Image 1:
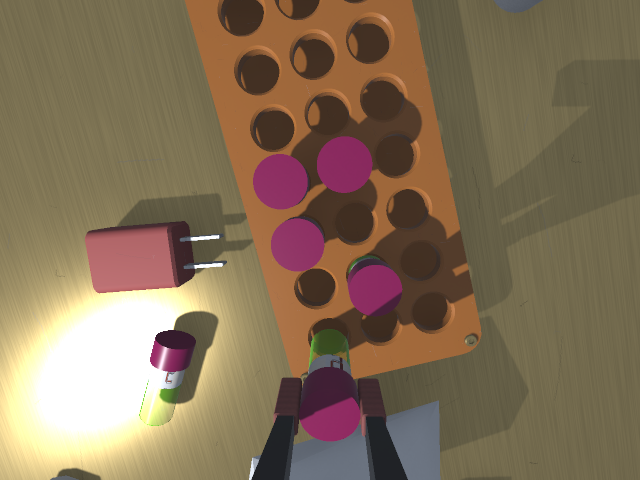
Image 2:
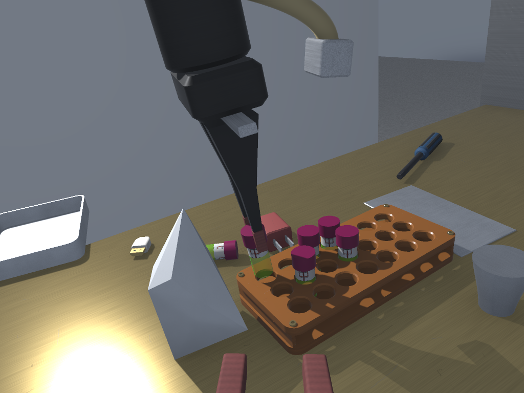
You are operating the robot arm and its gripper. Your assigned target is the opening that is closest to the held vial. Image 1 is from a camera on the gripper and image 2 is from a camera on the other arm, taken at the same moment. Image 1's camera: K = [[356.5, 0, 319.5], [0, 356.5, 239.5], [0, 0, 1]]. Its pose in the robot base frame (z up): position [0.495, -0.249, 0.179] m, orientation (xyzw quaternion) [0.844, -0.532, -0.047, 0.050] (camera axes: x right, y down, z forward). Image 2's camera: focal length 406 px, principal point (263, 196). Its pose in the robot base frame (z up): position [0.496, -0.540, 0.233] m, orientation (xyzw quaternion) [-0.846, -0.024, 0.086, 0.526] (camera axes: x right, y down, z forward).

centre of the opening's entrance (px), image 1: (329, 337)
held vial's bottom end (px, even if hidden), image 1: (329, 344)
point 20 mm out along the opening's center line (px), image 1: (329, 359)
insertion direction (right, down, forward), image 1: [0.03, -0.13, 0.99]
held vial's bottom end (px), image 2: (263, 272)
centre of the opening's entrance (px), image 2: (266, 275)
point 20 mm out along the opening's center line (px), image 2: (263, 255)
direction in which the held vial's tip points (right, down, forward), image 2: [0.21, 0.87, 0.45]
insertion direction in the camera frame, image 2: [0.12, 0.89, 0.43]
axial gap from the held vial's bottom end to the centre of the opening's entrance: 3.6 mm
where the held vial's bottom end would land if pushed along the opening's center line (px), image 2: (264, 276)
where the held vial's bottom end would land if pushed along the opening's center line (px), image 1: (329, 341)
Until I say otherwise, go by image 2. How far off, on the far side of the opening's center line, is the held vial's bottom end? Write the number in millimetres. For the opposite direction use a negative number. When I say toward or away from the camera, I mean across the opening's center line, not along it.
-0.4
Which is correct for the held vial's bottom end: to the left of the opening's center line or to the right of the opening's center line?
left
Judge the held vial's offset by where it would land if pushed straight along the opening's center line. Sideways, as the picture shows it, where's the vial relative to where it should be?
Too far left
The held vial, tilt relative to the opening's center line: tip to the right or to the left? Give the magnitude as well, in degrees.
right, 5°
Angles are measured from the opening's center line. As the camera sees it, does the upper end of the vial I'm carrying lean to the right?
No
